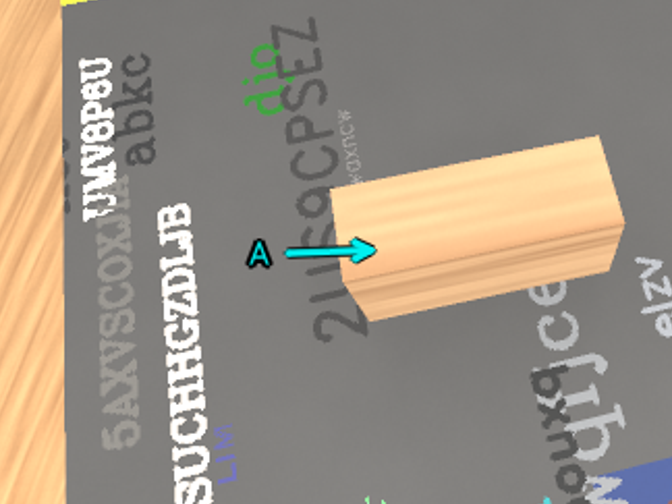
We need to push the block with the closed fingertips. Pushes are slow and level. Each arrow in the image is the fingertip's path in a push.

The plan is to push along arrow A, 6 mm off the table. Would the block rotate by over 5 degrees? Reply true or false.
false
